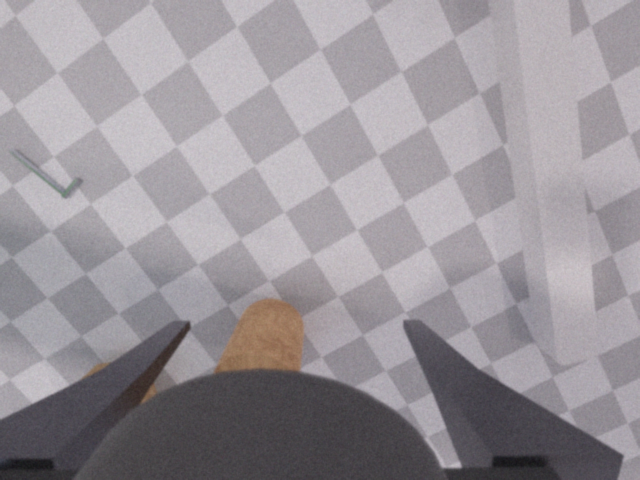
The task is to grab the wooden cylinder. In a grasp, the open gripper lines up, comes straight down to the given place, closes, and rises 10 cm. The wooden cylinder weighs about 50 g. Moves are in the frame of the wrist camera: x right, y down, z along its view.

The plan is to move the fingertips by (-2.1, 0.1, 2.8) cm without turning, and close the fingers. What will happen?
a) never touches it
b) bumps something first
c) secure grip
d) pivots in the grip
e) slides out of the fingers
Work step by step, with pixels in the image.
Open fingertips: (171, 312) and (348, 311)
Their height above the table: 3.6 cm
Way in: clear.
Between the pads: nothing. They close 0.6 cm to the side of it.
Answer: a
